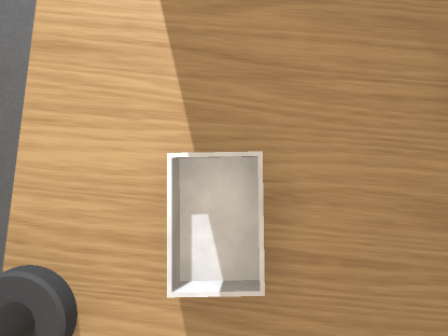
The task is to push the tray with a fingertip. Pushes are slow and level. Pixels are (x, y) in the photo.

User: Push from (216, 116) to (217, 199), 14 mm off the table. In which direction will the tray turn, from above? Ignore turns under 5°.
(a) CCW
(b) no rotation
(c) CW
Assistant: b
